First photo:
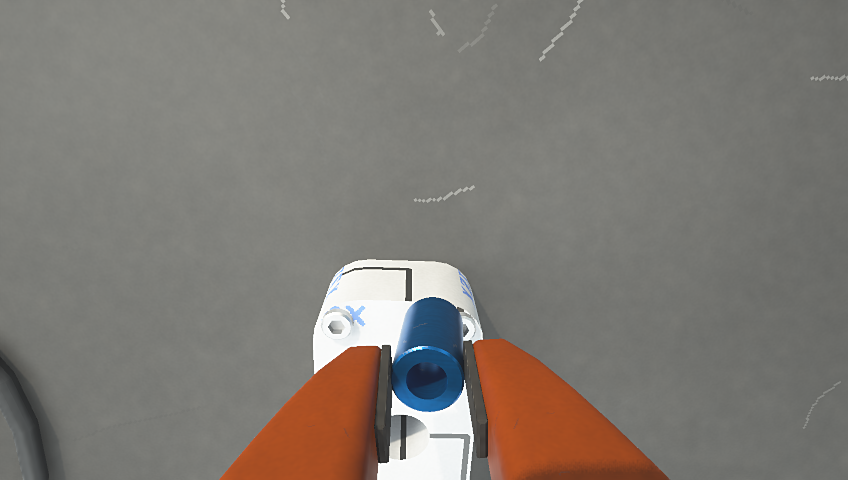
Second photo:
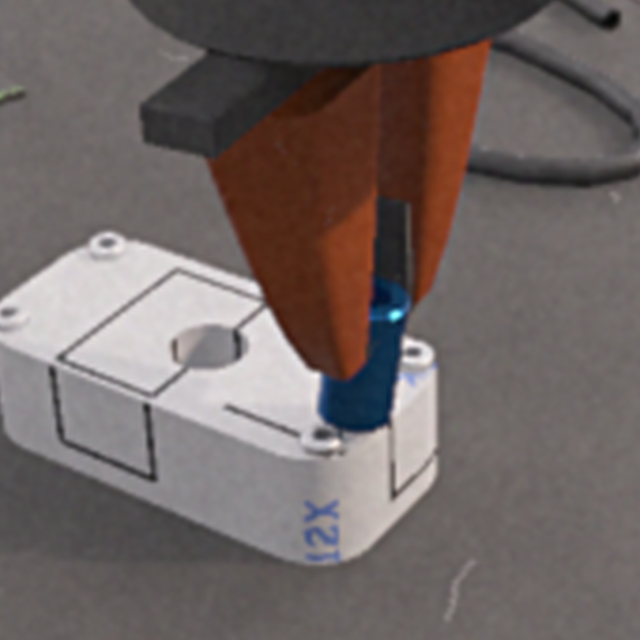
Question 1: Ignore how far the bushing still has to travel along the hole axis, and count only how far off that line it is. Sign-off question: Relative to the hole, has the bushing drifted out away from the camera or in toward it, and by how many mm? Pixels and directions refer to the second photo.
In toward the camera, 24.8 mm
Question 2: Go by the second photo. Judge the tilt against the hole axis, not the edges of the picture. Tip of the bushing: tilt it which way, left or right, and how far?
8° to the right
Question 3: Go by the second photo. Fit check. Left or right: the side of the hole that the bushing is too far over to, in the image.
Right
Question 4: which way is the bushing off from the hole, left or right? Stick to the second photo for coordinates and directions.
right
